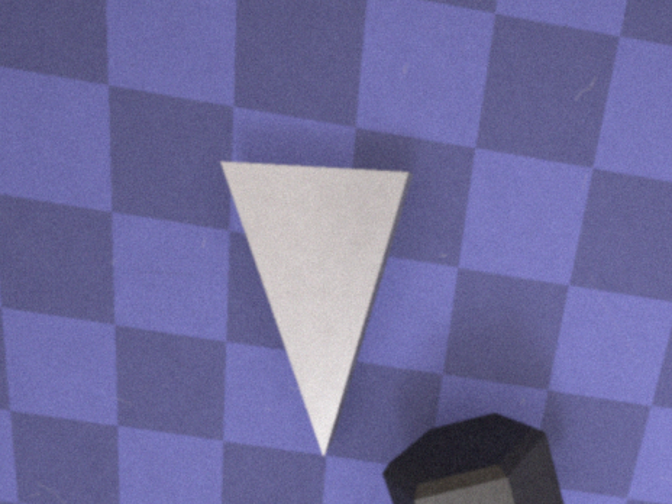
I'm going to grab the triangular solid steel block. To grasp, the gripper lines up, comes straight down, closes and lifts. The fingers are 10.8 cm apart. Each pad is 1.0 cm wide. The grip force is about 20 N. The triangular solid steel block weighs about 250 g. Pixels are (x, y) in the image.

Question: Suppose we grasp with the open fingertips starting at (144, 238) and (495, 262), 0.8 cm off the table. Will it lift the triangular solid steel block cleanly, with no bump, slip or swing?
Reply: Yes
